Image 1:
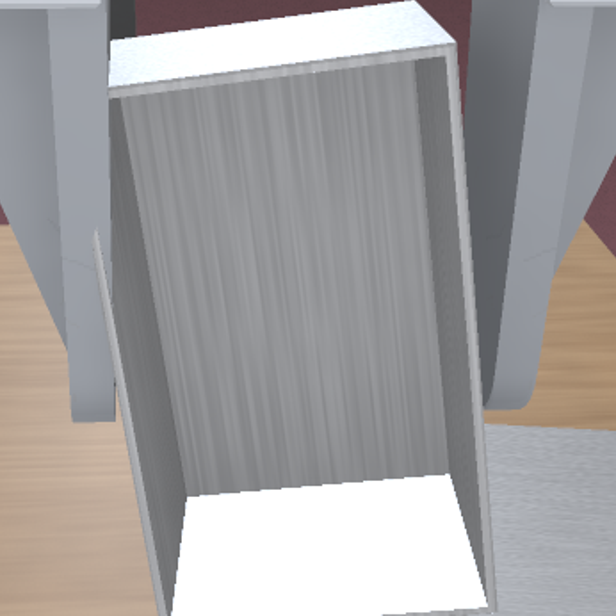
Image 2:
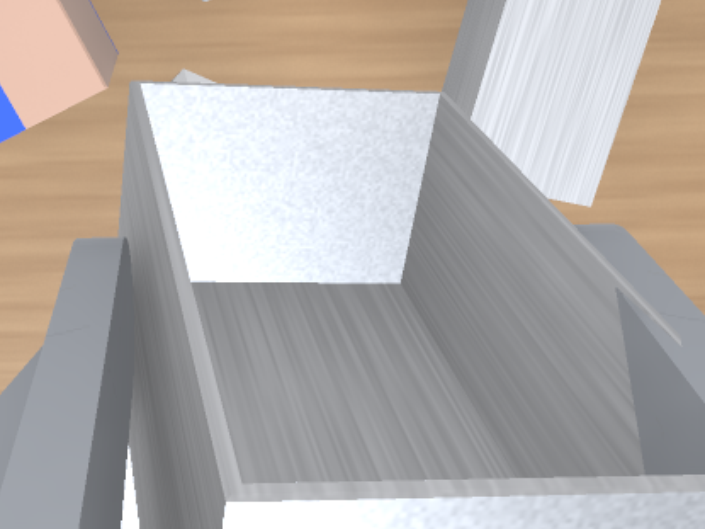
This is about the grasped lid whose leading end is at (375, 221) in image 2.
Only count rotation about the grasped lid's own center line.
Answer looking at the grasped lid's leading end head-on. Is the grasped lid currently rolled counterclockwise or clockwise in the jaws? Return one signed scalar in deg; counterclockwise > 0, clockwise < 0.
+8
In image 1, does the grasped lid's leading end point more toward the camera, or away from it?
toward
